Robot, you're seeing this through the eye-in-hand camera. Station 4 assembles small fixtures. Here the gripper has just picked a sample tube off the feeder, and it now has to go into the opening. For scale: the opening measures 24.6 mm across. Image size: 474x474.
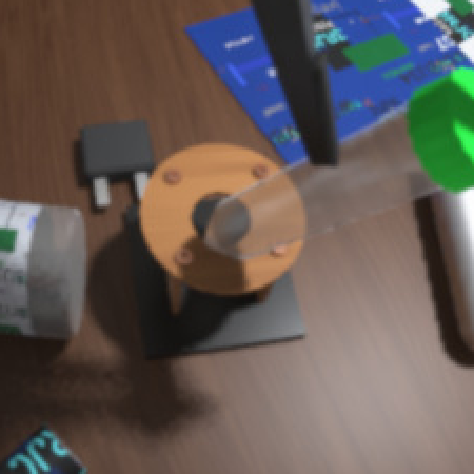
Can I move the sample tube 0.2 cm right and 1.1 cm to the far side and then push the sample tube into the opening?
Not yet. Tilt the sample tube's back end 27° left and 7° to the far side, pivoting on its tip. Then make that move, and guide it straight in.
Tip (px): (210, 240)
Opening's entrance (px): (221, 218)
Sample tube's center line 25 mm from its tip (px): (245, 225)
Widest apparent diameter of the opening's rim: 61 px
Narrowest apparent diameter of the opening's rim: 53 px
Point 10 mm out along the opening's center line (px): (224, 205)
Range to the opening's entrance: 23.0 cm
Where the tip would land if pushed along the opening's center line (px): (210, 242)
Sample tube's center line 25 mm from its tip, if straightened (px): (216, 208)
